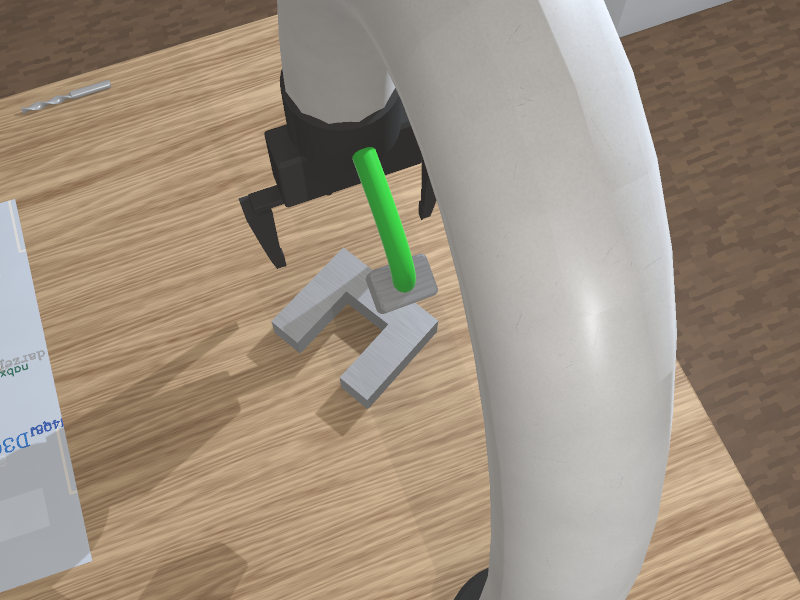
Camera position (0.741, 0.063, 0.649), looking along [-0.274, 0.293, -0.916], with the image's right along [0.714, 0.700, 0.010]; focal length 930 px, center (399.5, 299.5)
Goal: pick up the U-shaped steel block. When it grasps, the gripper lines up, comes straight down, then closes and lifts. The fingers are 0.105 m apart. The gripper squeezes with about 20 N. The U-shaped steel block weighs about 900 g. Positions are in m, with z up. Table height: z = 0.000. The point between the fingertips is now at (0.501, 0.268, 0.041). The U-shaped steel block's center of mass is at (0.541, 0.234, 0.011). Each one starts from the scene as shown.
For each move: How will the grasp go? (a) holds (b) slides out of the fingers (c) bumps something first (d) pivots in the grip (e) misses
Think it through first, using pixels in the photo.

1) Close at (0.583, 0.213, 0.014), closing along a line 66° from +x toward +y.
Open fingertips: (311, 402) and (447, 352)
Their height above the table: 0.014 m
Way in: clear.
The fingers overlap it by 0.009 m from their tips.
They meet a corner or a slope.
That's too steep for friction to hold.
Answer: b

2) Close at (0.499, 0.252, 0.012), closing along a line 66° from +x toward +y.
Open fingertips: (272, 292) and (402, 247)
Their height above the table: 0.012 m
Way in: clear.
The fingers overlap it by 0.010 m from their tips.
They meet a corner or a slope.
That's too steep for friction to hold.
Answer: b

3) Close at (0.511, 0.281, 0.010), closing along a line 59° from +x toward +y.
Open fingertips: (308, 270) and (442, 240)
Their height above the table: 0.010 m
Way in: clear.
The fingers overlap it by 0.012 m from their tips.
They meet a corner or a slope.
That's too steep for friction to hold.
Answer: b

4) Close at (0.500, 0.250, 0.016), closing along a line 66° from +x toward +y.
Open fingertips: (270, 292) and (401, 247)
Their height above the table: 0.016 m
Way in: clear.
The fingers overlap it by 0.007 m from their tips.
They meet a corner or a slope.
That's too steep for friction to hold.
Answer: b

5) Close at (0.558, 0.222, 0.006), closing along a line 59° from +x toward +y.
Open fingertips: (294, 365) and (433, 333)
Their height above the table: 0.006 m
Way in: a finger hits the U-shaped steel block at (434, 321).
Answer: c
